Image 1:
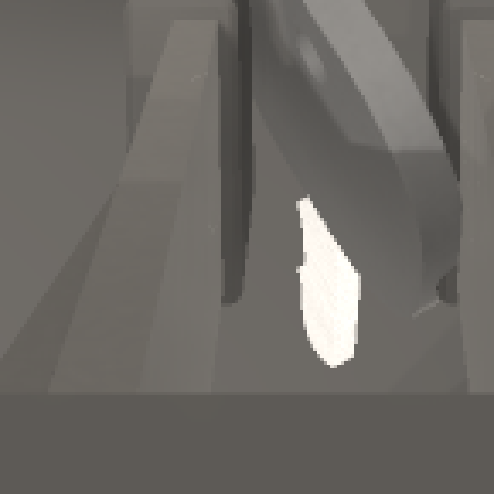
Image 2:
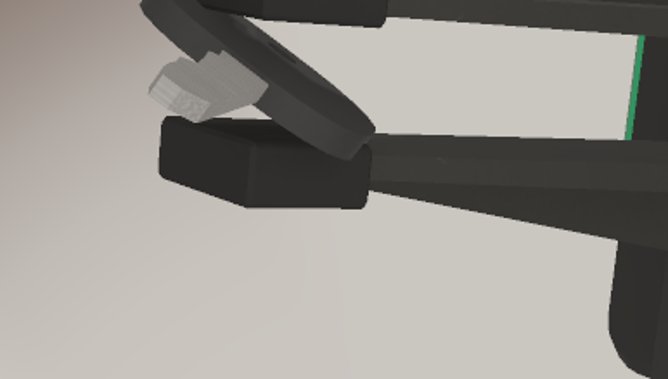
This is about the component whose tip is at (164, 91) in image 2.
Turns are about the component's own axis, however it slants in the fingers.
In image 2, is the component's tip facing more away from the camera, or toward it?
toward
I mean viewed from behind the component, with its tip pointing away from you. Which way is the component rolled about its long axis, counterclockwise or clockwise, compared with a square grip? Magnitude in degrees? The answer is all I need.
counterclockwise, 31°
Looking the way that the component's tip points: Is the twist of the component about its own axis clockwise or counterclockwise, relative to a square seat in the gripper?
counterclockwise
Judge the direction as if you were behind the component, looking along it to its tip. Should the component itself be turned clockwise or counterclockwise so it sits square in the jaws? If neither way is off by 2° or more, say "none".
clockwise
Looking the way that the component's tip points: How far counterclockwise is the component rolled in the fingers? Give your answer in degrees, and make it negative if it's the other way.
31
